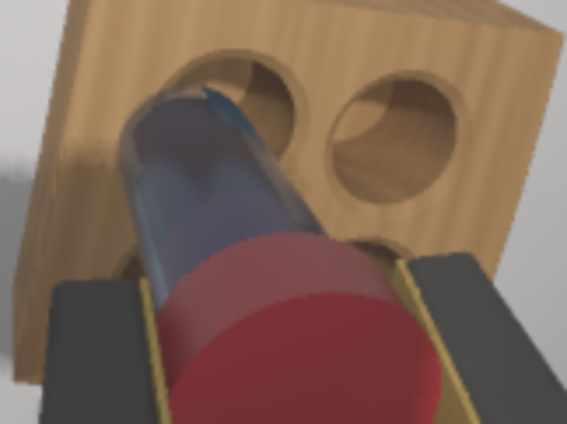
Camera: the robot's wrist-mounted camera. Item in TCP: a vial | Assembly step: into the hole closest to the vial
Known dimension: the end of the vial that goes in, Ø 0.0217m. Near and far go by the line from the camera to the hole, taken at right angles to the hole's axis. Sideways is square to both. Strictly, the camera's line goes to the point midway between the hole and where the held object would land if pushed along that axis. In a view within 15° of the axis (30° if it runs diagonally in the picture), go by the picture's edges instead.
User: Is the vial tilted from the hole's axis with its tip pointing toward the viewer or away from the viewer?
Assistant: away

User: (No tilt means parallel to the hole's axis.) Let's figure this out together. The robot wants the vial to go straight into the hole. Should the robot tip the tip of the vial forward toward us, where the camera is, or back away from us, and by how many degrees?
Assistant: Forward toward us, 2 degrees.
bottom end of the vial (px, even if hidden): x=184, y=148
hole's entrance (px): x=229, y=129
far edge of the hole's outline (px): x=257, y=185
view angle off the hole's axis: 24 degrees
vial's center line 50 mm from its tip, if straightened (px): x=252, y=305
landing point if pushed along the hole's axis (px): x=184, y=147
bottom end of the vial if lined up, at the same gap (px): x=230, y=130
